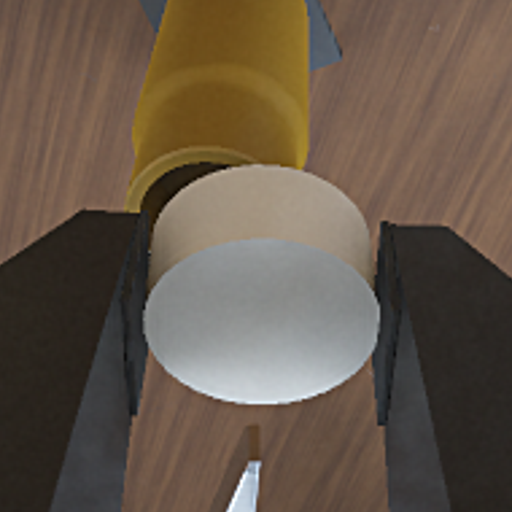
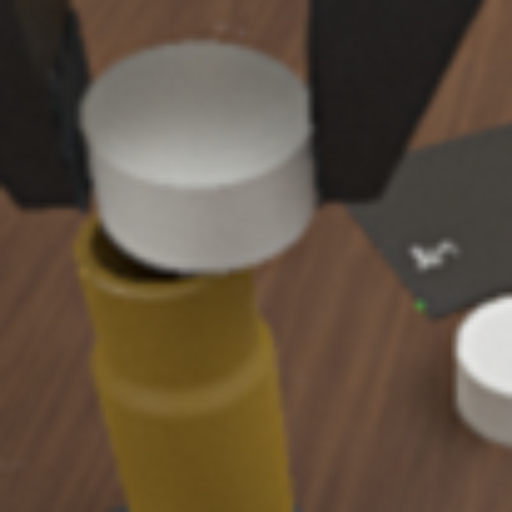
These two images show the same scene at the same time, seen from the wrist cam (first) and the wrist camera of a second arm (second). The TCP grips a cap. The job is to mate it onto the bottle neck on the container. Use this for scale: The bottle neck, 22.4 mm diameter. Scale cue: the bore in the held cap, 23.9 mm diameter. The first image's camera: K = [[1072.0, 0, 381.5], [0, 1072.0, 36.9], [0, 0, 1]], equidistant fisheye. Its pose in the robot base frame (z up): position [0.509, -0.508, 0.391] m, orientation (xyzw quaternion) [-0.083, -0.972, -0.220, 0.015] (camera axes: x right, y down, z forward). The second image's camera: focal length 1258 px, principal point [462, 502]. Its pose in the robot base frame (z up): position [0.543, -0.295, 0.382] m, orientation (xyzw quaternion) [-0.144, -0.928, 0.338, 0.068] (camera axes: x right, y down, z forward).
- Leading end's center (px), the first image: [260, 250]
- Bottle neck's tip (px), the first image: [209, 222]
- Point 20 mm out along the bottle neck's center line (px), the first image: [197, 323]
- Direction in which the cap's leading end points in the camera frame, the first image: [-0.10, -0.50, 0.86]
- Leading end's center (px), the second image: [208, 198]
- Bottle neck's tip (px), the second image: [161, 238]
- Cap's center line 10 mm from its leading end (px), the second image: [201, 134]
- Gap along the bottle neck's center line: 5.9 mm
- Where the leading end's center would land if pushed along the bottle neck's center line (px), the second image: [214, 235]
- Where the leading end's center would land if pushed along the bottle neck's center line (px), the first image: [262, 223]

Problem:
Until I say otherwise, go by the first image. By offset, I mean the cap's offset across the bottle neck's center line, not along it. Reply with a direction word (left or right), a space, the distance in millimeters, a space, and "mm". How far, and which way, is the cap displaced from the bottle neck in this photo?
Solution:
right 6.7 mm

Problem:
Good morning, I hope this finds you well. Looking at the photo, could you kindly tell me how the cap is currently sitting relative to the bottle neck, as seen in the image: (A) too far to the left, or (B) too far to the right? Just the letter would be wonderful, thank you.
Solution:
B

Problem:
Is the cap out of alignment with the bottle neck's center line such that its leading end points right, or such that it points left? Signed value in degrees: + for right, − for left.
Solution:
-3

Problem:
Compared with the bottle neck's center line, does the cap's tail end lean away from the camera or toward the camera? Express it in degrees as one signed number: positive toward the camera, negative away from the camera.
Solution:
-5

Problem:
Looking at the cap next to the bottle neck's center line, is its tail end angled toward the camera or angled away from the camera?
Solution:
Away
